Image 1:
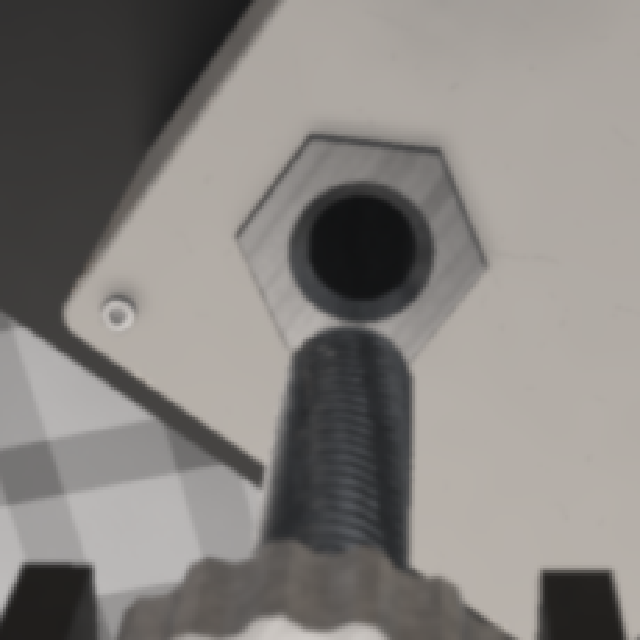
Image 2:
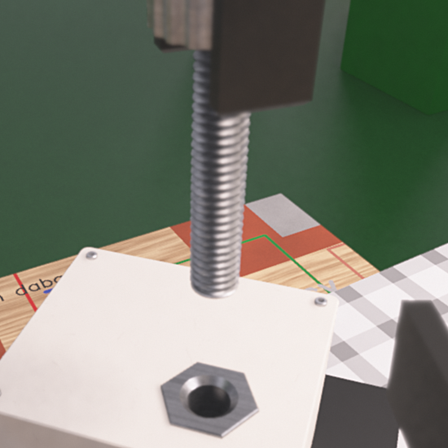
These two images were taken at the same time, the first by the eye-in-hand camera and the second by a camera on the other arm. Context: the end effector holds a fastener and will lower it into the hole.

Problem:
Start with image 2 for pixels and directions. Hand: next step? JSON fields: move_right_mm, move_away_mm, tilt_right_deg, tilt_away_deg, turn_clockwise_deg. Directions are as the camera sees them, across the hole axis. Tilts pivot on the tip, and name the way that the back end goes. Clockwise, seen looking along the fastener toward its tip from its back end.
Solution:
{"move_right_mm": 0.0, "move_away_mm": 0.0, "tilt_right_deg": 0, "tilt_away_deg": 0, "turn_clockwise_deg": 0}
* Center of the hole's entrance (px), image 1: x=361, y=253
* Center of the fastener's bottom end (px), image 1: x=349, y=382
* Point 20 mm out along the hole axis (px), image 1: x=355, y=312
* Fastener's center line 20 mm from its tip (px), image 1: x=339, y=470
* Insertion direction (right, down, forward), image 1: [0.06, -0.45, 0.89]
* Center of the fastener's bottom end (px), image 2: x=214, y=284
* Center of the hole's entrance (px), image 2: x=208, y=396
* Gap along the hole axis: 3.94 cm
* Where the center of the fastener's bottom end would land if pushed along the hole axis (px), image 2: x=209, y=396
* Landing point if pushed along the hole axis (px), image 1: x=361, y=253
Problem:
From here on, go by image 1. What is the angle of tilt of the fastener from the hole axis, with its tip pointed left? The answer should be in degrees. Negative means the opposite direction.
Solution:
0
